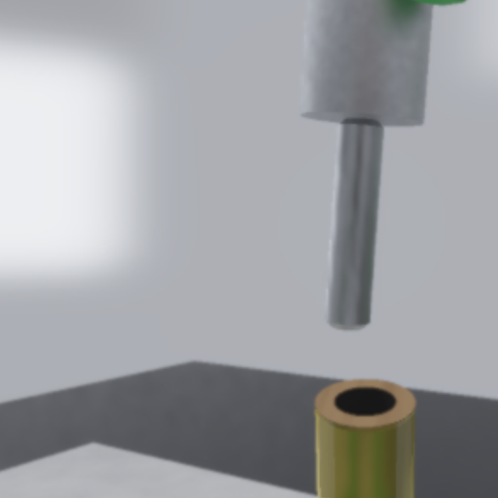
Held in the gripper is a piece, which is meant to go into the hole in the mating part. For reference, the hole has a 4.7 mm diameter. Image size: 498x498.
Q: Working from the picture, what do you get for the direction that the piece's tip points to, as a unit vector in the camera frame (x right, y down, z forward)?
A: [-0.07, 1.00, 0.06]

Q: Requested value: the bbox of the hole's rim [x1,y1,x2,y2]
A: [333, 387, 396, 417]

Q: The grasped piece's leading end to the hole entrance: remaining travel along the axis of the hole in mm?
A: 2 mm

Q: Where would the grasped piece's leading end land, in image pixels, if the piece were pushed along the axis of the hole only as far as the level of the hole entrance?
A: x=347, y=348

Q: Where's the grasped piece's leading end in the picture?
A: x=347, y=327

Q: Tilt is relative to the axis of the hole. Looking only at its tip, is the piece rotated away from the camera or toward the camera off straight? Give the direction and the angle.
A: Toward the camera, 9°

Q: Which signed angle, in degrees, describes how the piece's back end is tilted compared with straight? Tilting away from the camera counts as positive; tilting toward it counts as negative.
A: +9°

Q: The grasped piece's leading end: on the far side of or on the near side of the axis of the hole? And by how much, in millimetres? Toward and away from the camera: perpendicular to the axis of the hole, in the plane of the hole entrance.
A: 10 mm to the far side

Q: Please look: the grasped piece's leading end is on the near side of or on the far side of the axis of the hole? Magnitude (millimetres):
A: 10 mm to the far side

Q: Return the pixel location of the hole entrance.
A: x=365, y=401

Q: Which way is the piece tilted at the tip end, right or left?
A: Left

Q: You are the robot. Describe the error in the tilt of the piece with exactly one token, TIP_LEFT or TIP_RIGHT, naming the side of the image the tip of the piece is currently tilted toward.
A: TIP_LEFT

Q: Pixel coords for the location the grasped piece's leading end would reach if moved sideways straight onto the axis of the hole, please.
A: x=365, y=375

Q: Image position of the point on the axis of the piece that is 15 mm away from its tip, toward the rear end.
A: x=359, y=154
